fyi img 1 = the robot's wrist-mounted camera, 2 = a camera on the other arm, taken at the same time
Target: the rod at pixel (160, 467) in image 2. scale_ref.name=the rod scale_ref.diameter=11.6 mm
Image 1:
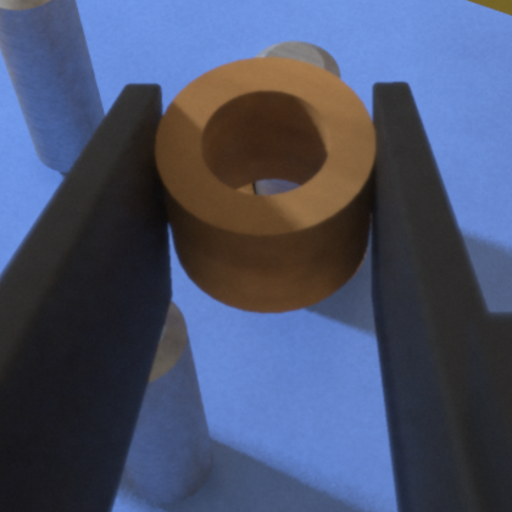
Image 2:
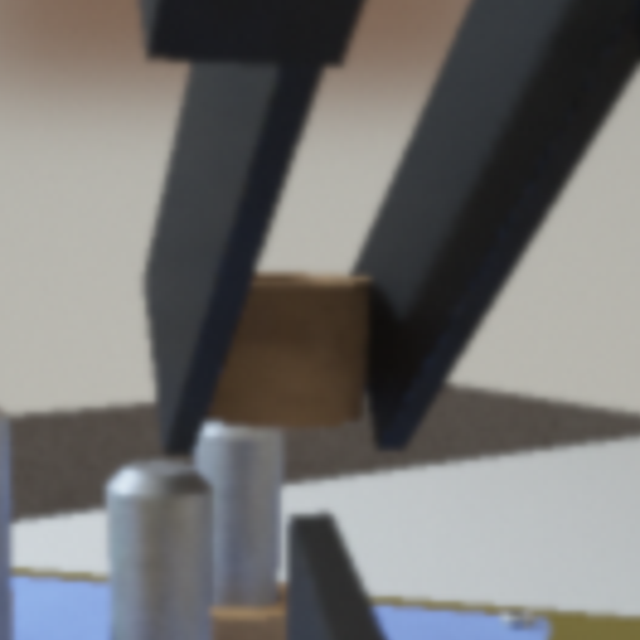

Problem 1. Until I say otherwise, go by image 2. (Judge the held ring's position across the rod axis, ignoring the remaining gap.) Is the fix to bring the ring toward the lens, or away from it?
Toward the lens, 12.5 mm.

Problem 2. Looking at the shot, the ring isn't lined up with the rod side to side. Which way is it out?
Right

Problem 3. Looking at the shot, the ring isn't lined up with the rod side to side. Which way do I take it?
Left

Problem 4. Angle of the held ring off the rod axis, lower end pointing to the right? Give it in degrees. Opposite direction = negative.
0
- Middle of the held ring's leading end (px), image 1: (271, 227)
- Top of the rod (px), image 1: (129, 327)
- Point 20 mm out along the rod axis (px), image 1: (98, 225)
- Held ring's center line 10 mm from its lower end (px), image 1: (268, 173)
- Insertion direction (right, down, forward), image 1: [-0.02, 0.55, 0.84]
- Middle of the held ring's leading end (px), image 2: (272, 414)
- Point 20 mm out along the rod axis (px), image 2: (161, 276)
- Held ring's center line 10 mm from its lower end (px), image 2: (275, 326)
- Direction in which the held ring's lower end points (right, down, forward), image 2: [-0.02, 0.95, 0.31]
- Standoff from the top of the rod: 4.0 mm
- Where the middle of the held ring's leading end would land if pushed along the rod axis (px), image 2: (272, 449)
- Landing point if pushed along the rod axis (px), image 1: (273, 246)
